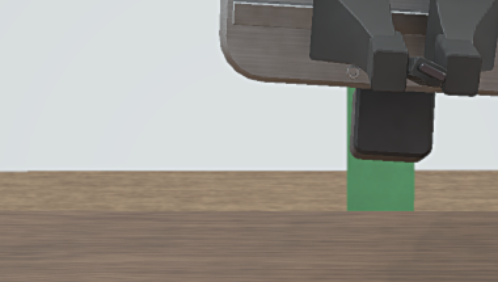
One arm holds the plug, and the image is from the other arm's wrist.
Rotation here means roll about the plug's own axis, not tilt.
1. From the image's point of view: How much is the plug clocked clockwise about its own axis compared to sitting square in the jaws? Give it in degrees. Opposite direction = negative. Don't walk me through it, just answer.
23
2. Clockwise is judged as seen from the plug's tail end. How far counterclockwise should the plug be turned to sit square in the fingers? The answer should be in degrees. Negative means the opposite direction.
-23
